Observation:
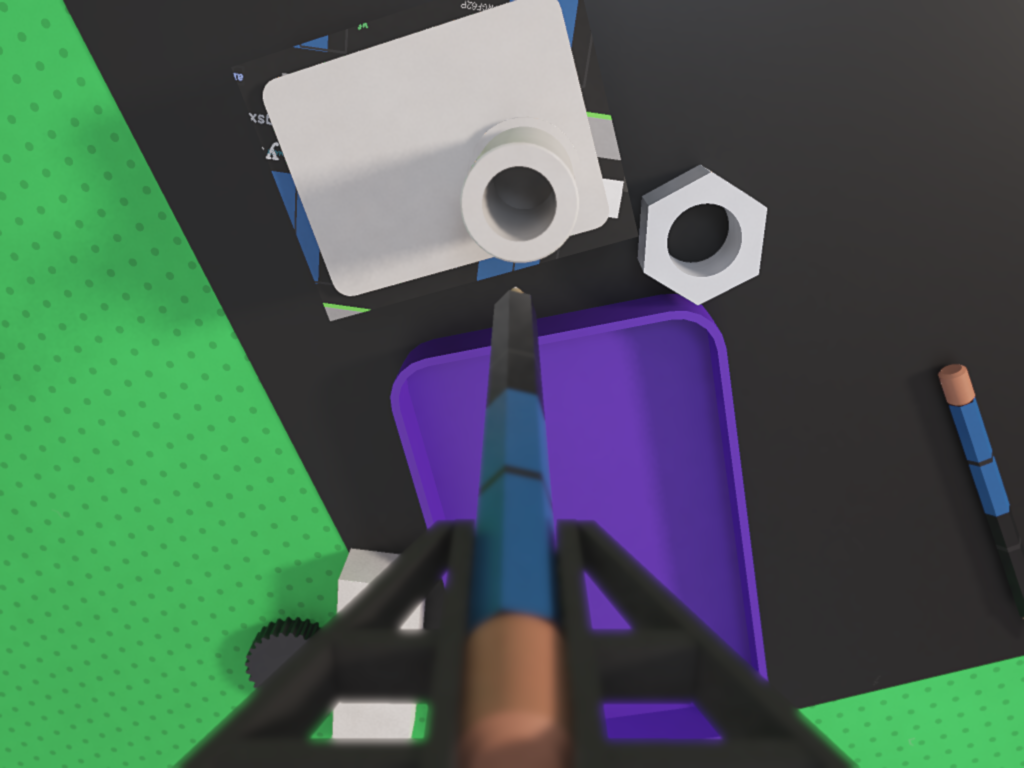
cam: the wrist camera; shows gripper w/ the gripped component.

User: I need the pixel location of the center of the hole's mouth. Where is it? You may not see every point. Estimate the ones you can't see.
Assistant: [519, 204]

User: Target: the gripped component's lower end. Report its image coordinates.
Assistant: [515, 289]

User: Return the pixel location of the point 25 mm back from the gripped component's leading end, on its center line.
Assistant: [515, 328]

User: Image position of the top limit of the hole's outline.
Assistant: [519, 166]

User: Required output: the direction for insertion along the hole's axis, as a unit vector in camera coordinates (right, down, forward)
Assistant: [0.04, -0.38, 0.92]

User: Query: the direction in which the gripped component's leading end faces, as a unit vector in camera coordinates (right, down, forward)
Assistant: [0.00, -0.38, 0.93]

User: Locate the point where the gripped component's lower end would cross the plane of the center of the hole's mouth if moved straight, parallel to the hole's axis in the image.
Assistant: [515, 286]

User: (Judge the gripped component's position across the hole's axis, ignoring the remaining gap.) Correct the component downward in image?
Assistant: No

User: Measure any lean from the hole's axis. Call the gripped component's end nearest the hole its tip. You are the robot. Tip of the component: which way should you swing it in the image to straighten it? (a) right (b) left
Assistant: a

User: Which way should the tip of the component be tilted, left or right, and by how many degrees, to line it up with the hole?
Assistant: Right, 2 degrees

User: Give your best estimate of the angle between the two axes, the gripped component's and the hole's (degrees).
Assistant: 2
